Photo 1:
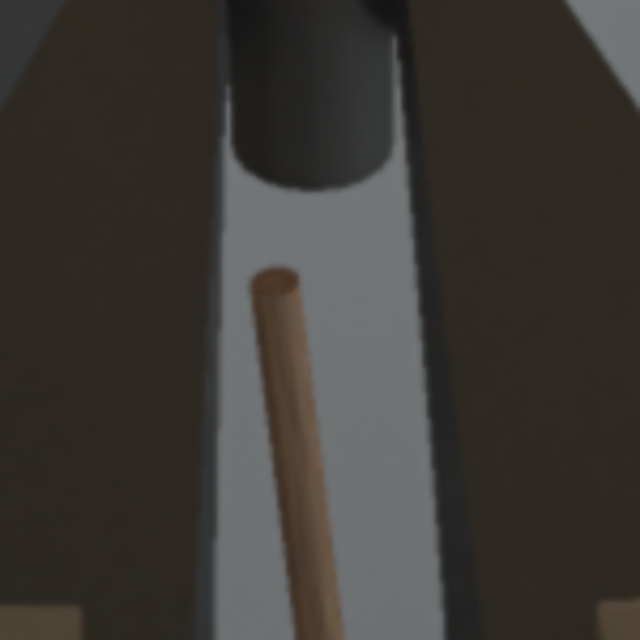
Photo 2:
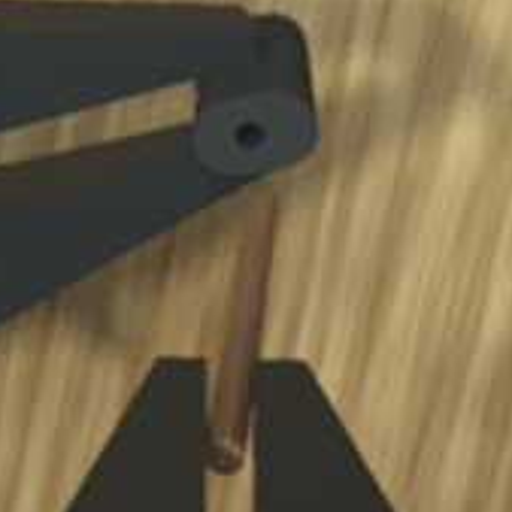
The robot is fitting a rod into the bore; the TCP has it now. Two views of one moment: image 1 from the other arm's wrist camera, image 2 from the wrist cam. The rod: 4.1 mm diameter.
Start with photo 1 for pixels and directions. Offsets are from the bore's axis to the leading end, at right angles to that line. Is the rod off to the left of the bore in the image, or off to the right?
It's off to the left.
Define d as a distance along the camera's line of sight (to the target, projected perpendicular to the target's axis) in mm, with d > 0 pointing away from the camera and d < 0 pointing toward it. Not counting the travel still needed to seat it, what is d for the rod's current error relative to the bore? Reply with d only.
1.0
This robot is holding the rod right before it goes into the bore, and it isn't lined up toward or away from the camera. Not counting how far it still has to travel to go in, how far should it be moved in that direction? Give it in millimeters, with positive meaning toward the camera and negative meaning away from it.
+1.0 mm
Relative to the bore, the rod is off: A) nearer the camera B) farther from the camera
B
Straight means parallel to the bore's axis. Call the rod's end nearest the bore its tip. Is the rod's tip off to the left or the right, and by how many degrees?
The left, 6°
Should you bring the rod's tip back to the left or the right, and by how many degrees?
The right, 6°
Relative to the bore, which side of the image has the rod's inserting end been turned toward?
Left
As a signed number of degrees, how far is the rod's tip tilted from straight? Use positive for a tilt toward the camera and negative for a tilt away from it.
-4°
